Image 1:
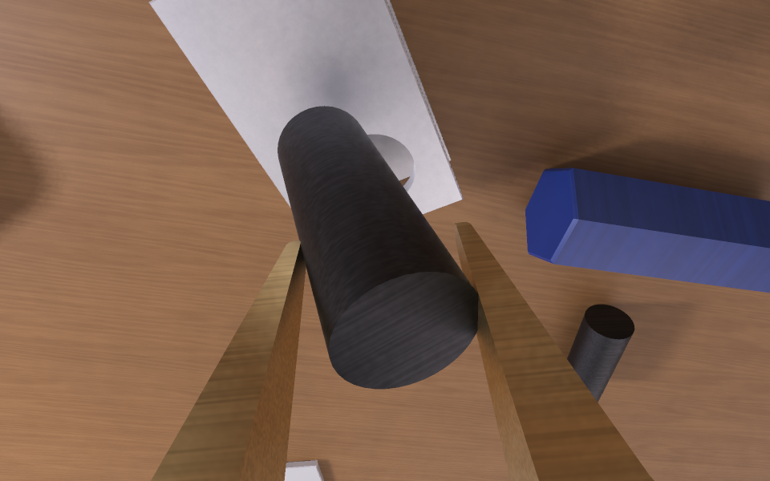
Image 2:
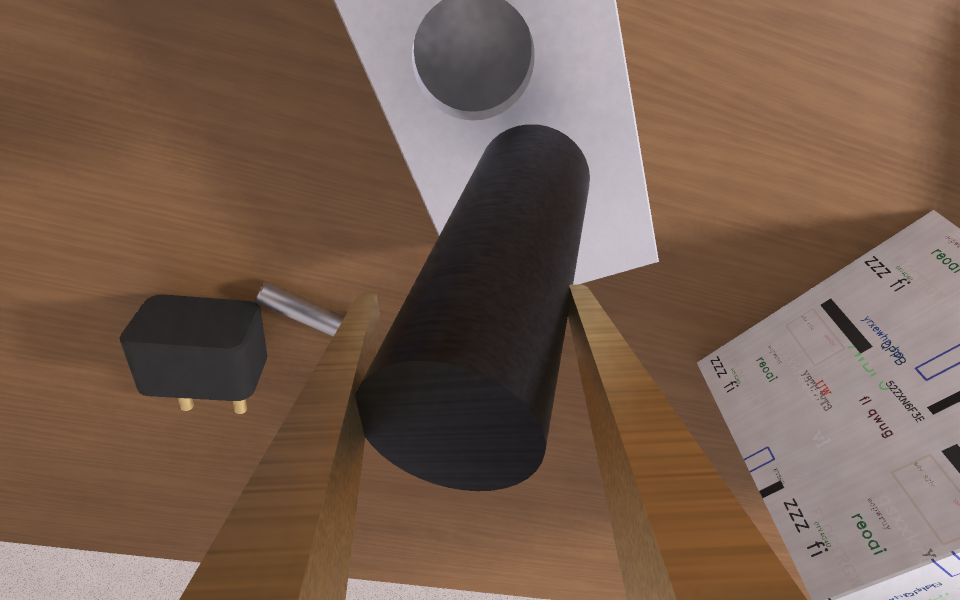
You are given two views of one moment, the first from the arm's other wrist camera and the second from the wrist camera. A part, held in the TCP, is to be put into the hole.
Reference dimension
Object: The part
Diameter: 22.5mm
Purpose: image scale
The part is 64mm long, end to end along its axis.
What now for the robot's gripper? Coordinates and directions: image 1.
Swing the part's rear end 15 deg to the left and 4 deg away from the viewer, pivoting on its tip. Shift the part 14.3 mm to the right and 15.7 mm away from the viewer. Then guide it straight in.

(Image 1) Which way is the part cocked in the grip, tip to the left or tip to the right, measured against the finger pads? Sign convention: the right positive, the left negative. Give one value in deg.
-15

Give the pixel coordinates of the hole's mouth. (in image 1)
[374, 172]

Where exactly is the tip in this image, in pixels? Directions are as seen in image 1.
[323, 150]

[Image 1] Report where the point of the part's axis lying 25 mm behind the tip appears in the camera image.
[345, 198]

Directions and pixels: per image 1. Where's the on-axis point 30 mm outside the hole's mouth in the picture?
[376, 231]

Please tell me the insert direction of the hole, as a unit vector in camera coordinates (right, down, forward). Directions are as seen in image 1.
[-0.04, -0.62, 0.79]

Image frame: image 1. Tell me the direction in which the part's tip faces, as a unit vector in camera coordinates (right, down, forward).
[-0.29, -0.56, 0.78]

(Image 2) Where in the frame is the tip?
[533, 178]

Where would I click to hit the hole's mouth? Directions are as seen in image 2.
[473, 60]

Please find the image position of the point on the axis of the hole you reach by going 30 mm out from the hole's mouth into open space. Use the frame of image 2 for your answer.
[478, 110]

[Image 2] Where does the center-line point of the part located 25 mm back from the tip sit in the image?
[510, 246]

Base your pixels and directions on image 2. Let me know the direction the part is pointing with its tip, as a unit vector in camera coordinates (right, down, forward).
[0.22, -0.61, 0.76]

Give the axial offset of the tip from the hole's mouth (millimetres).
18.4 mm

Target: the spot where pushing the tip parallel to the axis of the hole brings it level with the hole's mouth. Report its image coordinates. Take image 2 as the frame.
[524, 142]

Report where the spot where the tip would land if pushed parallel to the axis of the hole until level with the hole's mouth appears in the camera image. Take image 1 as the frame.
[328, 120]

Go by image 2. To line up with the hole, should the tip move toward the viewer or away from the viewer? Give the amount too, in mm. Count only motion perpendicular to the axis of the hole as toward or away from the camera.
Toward, 19.9 mm

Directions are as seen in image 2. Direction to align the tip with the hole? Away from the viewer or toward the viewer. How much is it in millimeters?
Toward, 19.9 mm
